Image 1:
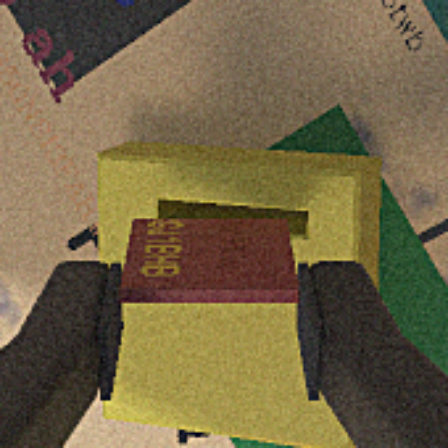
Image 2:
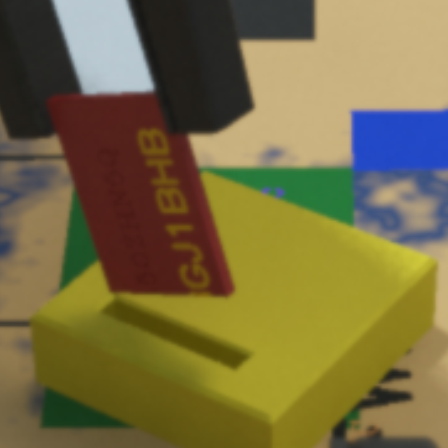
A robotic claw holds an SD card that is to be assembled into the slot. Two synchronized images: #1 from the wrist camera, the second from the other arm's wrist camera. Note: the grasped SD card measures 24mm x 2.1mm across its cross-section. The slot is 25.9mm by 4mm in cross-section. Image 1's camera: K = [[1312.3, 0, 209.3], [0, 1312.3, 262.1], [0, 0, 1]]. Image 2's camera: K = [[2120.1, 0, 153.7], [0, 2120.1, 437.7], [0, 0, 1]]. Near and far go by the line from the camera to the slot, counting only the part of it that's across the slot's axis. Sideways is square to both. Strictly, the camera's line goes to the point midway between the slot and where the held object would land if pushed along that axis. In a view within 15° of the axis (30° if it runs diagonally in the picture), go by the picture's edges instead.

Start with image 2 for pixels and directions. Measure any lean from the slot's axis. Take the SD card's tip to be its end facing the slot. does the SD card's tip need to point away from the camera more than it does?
yes
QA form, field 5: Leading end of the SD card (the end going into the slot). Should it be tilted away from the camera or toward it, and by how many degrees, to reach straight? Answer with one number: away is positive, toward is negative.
17°
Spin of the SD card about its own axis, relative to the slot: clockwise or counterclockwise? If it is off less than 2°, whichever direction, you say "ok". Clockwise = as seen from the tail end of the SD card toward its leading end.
ok
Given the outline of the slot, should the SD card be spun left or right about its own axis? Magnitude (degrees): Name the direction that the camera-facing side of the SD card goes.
1° right
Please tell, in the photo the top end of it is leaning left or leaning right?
left
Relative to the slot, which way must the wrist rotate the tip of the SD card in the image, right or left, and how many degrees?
Left, 14 degrees
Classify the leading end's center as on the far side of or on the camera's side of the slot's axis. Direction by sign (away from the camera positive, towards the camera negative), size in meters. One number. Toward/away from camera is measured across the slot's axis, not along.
-0.0007
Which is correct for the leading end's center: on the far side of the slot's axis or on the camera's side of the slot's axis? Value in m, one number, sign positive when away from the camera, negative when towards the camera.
-0.0007
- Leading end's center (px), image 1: x=209, y=224
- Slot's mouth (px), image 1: x=230, y=217
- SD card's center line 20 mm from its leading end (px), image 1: x=209, y=266
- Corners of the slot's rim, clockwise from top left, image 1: x=156, y=199, x=306, y=211, x=306, y=236, x=157, y=222
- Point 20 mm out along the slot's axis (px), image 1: x=183, y=245
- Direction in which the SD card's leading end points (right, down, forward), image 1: [0.00, -0.33, 0.95]
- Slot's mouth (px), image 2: x=173, y=330
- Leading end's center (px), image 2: x=171, y=292
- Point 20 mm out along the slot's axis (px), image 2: x=168, y=225
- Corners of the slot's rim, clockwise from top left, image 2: x=98, y=308, x=114, y=295, x=250, y=353, x=235, y=367
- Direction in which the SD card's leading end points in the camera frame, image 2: [0.29, 0.87, 0.41]
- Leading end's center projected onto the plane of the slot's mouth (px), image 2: x=173, y=333
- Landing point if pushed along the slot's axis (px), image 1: x=227, y=213
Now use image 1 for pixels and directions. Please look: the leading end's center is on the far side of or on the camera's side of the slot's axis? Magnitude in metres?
0.0001 m to the far side
